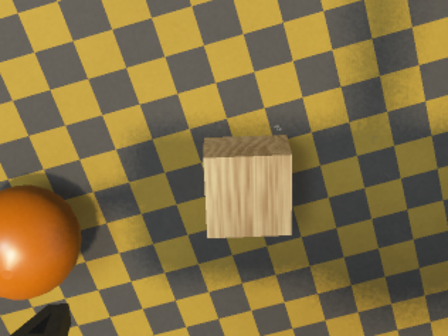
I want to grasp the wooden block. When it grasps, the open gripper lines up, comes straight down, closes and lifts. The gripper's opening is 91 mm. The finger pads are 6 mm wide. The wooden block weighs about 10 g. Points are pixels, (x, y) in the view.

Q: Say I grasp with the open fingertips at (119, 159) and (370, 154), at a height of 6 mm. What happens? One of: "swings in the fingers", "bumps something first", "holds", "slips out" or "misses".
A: holds
